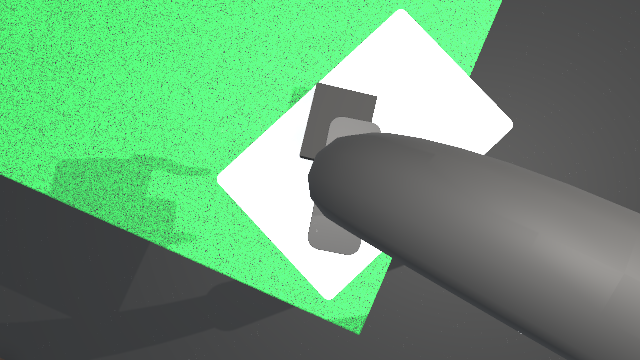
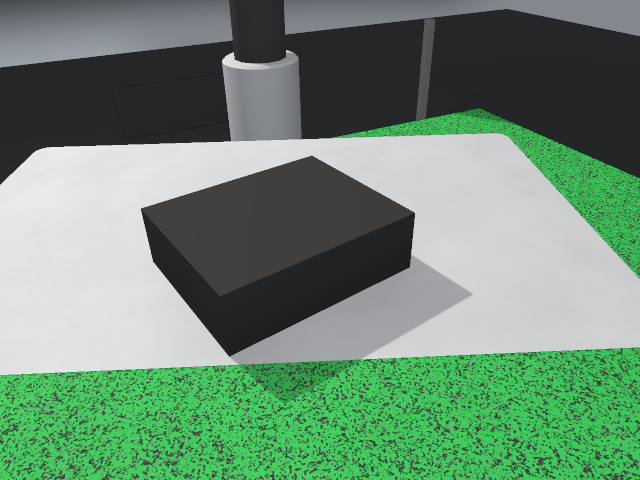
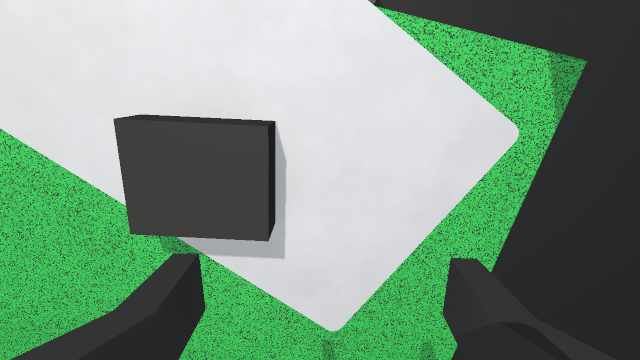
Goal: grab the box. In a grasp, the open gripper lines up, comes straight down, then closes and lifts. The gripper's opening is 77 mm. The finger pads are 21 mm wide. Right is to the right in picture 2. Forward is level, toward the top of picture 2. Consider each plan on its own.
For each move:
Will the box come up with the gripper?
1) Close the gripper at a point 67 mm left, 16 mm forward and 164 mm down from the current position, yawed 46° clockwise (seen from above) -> No
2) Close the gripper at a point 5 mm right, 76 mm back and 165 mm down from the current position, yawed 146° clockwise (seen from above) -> No
